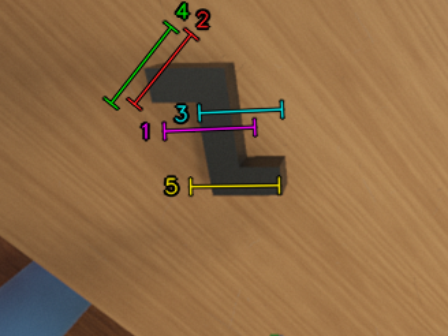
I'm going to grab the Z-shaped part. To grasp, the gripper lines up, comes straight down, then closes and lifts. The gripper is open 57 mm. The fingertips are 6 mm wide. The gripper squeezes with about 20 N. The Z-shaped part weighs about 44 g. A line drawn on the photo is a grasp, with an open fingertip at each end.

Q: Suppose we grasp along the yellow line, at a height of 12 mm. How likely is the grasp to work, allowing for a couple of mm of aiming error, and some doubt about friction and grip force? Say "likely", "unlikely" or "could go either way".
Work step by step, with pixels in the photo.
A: Open fingertips: (190, 186) and (279, 185)
Way in: a finger hits the Z-shaped part at (278, 186).
Answer: unlikely
